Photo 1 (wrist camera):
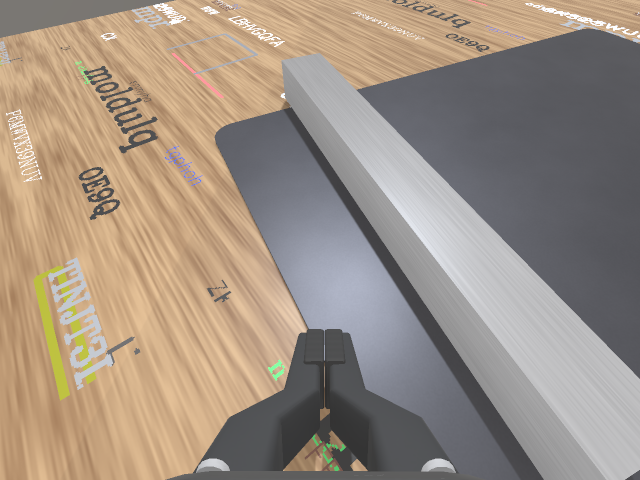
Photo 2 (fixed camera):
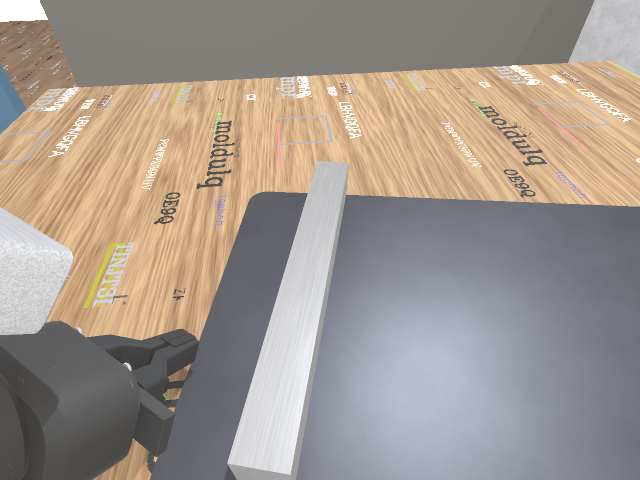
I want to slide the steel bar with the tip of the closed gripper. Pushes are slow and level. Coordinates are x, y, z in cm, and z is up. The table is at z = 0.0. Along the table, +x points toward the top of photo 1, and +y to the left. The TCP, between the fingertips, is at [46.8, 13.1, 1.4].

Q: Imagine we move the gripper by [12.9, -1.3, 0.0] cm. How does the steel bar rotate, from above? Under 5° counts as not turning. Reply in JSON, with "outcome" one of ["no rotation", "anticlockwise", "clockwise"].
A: {"outcome": "clockwise"}
